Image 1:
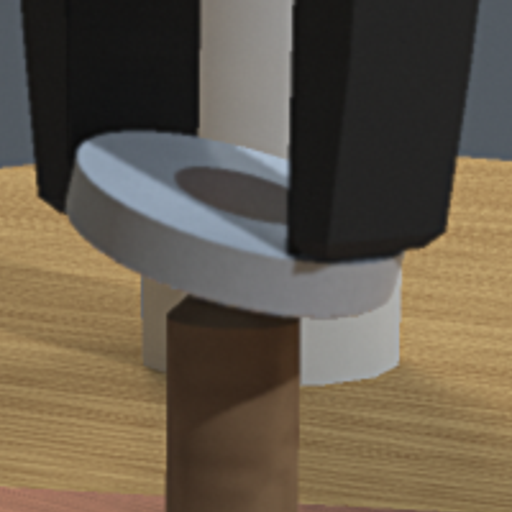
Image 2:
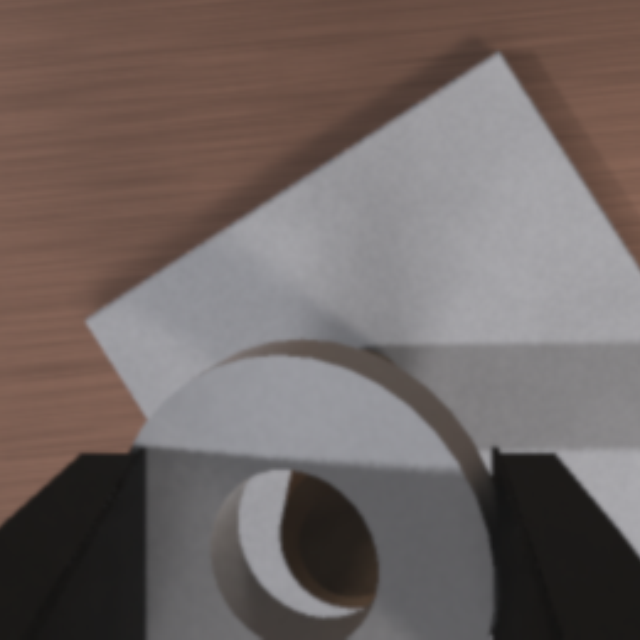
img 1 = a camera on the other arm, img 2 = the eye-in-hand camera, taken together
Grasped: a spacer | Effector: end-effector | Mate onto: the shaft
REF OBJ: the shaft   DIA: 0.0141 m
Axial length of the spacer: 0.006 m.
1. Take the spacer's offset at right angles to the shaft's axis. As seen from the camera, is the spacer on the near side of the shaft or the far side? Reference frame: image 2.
near
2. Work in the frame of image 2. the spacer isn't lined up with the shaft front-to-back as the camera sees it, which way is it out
forward, toward the camera
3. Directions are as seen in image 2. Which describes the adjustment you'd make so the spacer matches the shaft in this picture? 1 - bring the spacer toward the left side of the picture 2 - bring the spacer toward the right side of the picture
2
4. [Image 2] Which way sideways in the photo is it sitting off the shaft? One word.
left
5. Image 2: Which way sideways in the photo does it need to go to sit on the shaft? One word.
right
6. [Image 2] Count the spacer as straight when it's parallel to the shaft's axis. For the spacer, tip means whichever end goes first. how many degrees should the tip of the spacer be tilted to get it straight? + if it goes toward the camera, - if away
-3°
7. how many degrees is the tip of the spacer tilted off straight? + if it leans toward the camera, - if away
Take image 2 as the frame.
+3°
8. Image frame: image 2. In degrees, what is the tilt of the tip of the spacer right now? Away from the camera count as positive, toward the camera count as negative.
-3°
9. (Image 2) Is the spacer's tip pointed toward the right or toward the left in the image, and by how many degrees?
Toward the right, 17°
